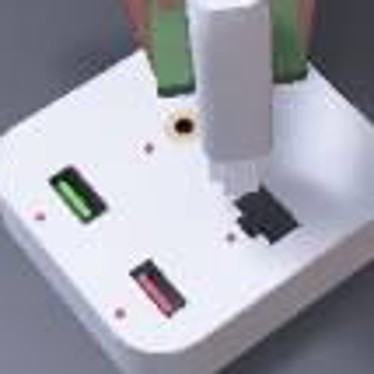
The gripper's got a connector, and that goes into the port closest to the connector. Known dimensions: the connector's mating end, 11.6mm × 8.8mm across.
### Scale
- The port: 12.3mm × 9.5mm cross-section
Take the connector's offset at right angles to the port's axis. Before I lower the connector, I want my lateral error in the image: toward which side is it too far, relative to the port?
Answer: The left.

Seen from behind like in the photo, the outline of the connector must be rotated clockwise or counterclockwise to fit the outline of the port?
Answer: counterclockwise

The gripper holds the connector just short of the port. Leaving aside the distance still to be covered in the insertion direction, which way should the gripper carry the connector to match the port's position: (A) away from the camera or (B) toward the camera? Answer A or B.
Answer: B
